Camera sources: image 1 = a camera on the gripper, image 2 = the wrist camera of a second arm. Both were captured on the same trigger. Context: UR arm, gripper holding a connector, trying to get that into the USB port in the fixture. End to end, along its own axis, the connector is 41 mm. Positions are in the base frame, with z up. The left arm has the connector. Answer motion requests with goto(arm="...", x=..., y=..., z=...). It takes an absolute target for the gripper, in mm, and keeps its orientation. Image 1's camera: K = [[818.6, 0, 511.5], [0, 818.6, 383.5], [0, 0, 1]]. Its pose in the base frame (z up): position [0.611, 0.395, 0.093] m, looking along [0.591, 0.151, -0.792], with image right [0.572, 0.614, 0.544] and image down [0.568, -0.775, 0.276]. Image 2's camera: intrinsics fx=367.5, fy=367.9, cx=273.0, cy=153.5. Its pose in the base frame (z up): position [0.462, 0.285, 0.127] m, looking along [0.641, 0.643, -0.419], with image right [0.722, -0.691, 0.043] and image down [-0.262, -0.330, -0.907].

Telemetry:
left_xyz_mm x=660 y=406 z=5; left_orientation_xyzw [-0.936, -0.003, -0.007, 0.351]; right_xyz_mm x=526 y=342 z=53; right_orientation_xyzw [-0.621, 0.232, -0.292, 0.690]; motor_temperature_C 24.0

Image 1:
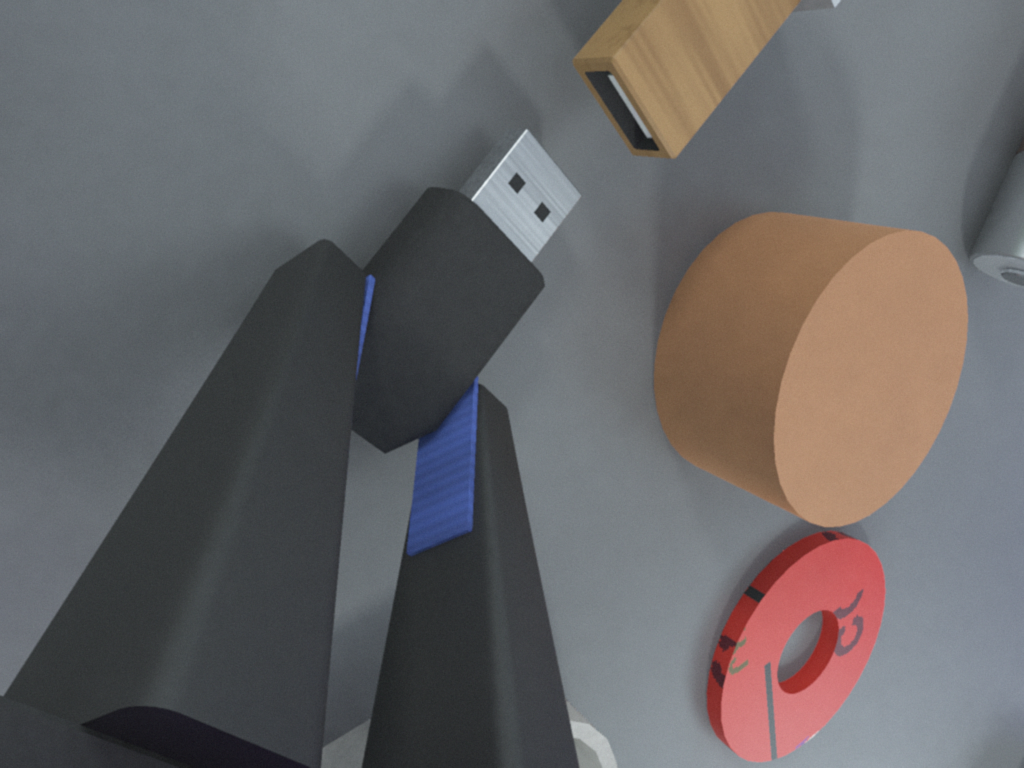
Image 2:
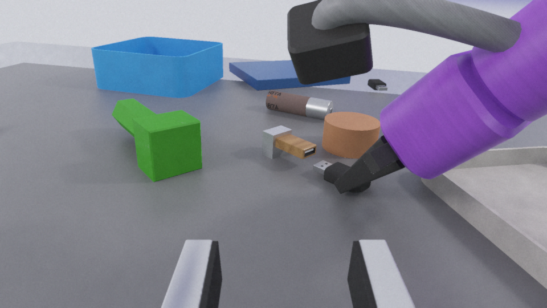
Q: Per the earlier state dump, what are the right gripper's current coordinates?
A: x=526 y=342 z=53

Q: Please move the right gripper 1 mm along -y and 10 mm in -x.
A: goto(arm="right", x=516, y=341, z=53)
